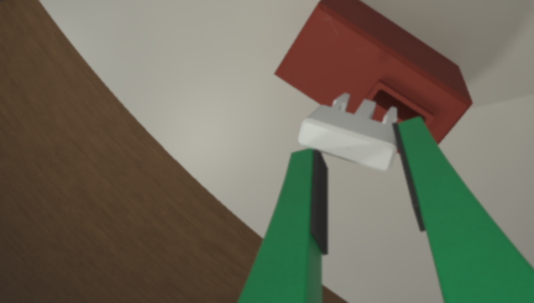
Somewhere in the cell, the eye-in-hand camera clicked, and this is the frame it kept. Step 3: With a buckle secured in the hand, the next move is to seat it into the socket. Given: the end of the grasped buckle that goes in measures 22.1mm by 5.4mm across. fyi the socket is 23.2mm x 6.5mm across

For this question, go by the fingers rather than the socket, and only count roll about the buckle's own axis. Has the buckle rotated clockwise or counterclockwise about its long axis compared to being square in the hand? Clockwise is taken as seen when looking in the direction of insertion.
clockwise

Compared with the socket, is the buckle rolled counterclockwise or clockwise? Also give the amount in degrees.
counterclockwise, 20°

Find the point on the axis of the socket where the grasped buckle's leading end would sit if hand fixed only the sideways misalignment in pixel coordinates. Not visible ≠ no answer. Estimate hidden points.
(399, 124)

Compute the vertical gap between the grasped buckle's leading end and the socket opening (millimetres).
13.0 mm

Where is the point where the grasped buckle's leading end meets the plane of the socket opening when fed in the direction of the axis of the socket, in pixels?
(371, 93)

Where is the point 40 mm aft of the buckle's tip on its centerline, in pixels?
(347, 143)

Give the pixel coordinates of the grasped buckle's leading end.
(368, 107)

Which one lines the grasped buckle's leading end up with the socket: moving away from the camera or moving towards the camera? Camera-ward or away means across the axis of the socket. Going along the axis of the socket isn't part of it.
away

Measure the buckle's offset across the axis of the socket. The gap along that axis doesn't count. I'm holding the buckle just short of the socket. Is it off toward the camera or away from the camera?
It's off toward the camera.

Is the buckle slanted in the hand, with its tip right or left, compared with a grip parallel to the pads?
right

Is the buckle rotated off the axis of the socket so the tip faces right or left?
right

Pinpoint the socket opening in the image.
(399, 109)

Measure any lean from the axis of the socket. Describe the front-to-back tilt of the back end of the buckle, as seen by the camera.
Leaning toward the camera
